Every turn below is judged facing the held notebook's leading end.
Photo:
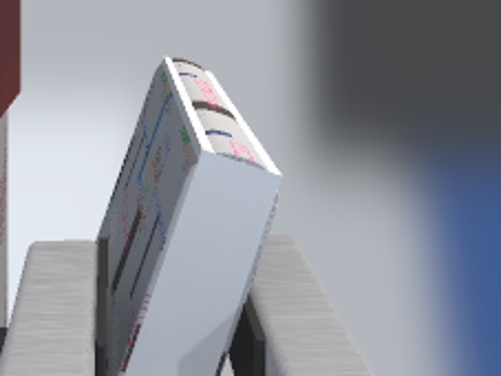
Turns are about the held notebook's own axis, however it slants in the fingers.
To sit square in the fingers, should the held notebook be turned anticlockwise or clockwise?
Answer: Clockwise
